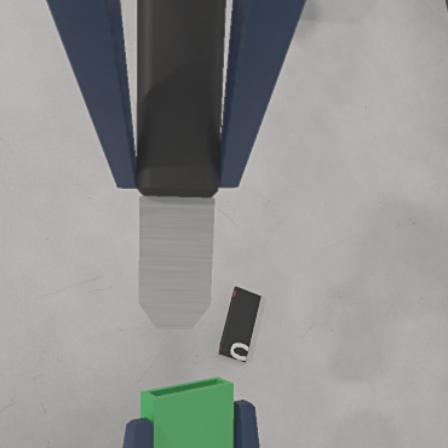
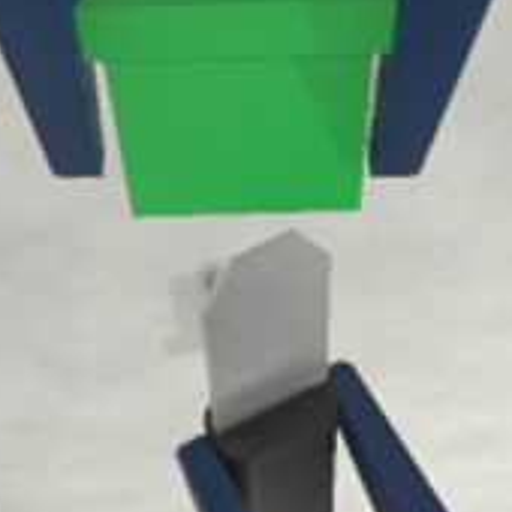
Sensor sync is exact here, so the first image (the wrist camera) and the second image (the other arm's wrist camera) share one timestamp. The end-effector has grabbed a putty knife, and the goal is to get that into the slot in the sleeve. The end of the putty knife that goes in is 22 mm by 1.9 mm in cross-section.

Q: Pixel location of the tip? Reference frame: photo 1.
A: x=174, y=328
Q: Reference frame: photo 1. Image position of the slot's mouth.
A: x=188, y=387
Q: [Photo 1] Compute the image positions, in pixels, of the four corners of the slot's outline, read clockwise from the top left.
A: x=148, y=391, x=216, y=378, x=225, y=382, x=155, y=396
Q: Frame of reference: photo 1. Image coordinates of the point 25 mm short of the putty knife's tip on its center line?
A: x=176, y=247
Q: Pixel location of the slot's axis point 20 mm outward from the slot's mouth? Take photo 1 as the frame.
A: x=187, y=323
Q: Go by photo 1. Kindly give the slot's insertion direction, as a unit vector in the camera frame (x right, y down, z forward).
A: [0.01, 0.99, 0.12]
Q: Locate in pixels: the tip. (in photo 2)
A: x=263, y=245
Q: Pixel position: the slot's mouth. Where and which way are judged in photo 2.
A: x=246, y=188
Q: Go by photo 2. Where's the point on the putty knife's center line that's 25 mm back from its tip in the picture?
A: x=268, y=350
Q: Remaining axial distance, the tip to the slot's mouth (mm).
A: 17.8 mm
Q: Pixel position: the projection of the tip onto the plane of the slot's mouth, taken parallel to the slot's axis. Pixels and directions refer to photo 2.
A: x=260, y=158
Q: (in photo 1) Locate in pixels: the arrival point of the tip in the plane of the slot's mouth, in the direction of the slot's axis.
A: x=174, y=384
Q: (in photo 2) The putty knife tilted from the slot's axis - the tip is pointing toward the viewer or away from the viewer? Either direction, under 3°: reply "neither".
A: Away
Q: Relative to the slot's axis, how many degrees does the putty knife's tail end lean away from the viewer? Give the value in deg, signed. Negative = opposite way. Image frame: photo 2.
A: -4
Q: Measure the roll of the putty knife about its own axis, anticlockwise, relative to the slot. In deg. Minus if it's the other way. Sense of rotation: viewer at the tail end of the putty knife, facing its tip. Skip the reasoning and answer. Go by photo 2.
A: -30
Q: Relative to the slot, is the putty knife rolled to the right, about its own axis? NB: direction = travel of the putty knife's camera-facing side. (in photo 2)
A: Yes
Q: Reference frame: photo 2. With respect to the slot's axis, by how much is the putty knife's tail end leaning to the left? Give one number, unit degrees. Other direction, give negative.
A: 0
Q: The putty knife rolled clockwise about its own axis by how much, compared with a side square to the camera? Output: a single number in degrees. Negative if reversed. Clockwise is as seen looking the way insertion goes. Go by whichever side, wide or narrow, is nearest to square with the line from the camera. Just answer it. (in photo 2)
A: 28
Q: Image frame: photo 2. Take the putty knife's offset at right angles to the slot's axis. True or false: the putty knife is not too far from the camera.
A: False
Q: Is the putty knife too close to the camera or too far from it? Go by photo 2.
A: Too far
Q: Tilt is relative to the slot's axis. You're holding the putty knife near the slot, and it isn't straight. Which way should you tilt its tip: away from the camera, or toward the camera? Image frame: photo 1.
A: toward
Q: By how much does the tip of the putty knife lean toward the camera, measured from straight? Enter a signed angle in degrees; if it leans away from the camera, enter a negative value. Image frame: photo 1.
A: -4°
